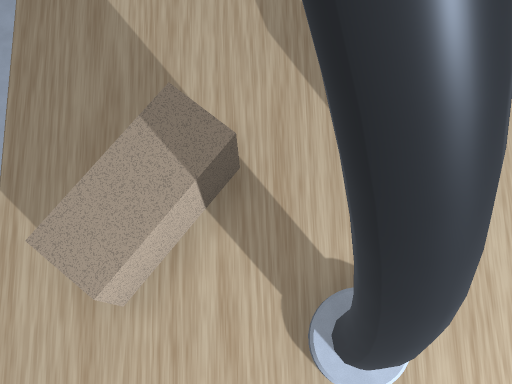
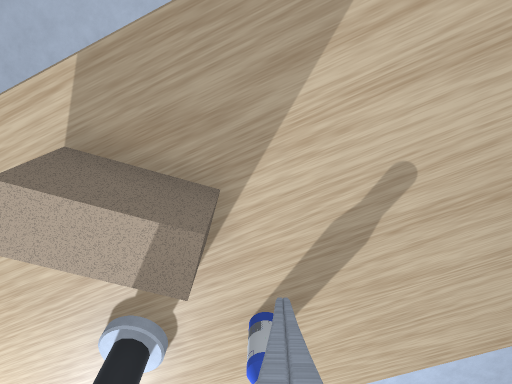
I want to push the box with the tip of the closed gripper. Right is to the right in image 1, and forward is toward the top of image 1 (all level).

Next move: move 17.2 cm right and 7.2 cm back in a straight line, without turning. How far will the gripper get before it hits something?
All the way
